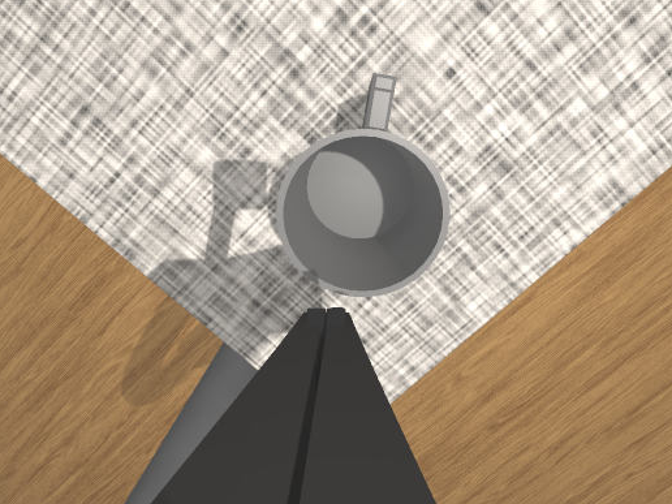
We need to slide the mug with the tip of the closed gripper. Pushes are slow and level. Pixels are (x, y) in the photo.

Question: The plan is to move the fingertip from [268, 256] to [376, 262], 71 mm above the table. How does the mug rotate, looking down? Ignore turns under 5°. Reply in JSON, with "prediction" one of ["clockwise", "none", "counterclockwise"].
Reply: {"prediction": "counterclockwise"}

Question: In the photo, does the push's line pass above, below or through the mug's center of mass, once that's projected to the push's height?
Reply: Below it

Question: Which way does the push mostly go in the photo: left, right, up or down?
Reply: right
